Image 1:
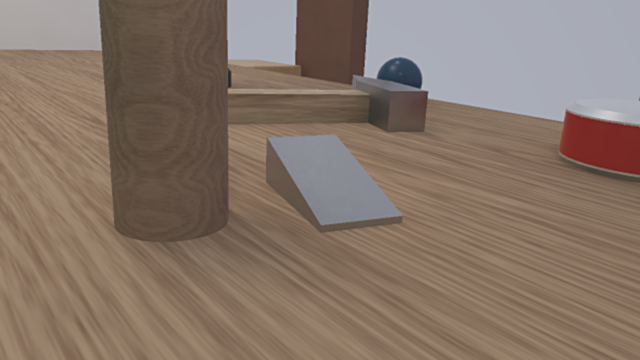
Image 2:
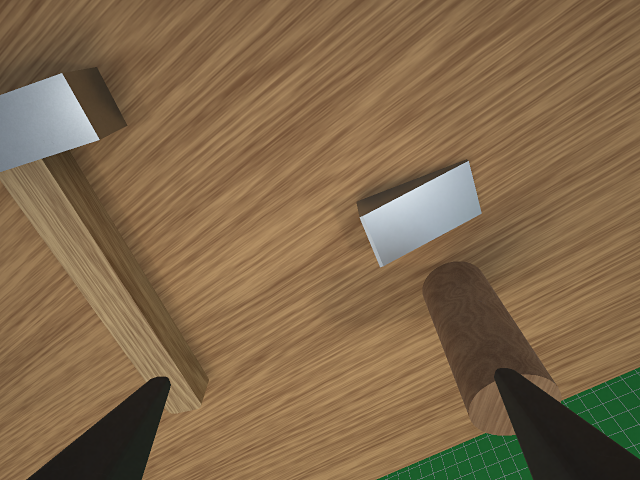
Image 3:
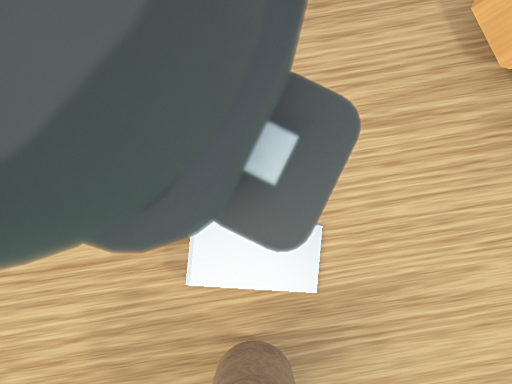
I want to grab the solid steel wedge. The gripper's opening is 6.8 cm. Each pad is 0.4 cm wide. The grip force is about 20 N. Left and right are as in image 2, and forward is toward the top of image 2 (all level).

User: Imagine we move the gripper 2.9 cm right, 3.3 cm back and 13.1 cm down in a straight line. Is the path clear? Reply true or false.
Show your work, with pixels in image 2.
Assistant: Path of the gripper's tip: (331, 377) to (378, 232)
Height above the table: 15.3 cm to 2.2 cm
Nothing is in the way.
Answer: true
